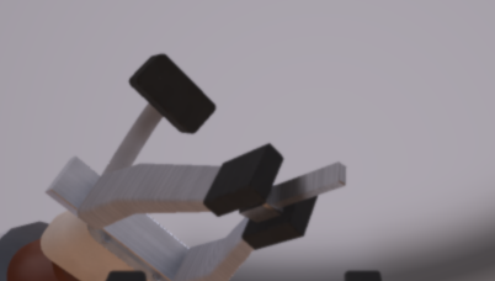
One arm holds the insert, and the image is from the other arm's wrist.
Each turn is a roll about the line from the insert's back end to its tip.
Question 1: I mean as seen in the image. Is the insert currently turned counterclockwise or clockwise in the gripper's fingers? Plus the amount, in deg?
Counterclockwise, 18°
